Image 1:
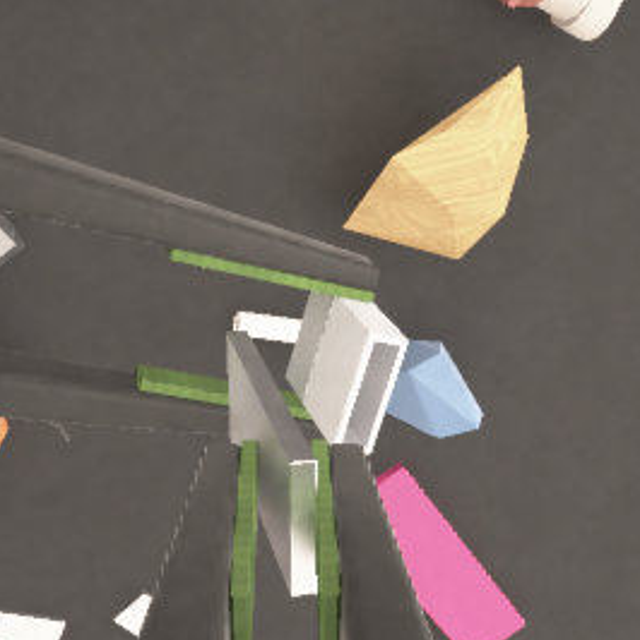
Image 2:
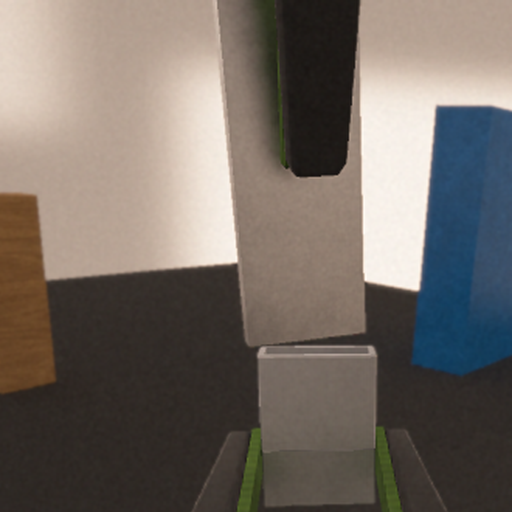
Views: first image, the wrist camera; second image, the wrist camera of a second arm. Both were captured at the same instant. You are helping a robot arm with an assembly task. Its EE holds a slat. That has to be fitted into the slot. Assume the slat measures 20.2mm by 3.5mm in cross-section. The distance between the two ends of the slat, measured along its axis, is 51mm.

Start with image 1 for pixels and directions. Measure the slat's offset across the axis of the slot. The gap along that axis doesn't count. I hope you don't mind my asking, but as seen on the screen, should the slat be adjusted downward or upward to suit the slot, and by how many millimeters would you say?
Downward, 11.2 mm

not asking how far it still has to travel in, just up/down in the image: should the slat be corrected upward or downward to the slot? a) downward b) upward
a

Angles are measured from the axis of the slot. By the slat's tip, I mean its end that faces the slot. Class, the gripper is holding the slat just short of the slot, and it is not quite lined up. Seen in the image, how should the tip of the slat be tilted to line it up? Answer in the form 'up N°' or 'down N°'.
up 3°

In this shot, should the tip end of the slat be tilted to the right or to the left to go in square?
It should be tilted to the left.

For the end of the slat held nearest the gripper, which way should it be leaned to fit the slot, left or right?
right

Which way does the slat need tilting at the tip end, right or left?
Left

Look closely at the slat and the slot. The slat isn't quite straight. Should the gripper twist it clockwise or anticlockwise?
clockwise

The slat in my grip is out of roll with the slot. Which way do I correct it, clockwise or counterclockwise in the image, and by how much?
Clockwise, by 16°.

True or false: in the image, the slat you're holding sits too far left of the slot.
True

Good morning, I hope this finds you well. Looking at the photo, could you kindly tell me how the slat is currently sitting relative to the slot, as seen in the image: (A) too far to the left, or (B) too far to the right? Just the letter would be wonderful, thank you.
A

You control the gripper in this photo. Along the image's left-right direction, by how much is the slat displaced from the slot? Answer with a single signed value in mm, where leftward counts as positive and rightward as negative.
+27.4 mm
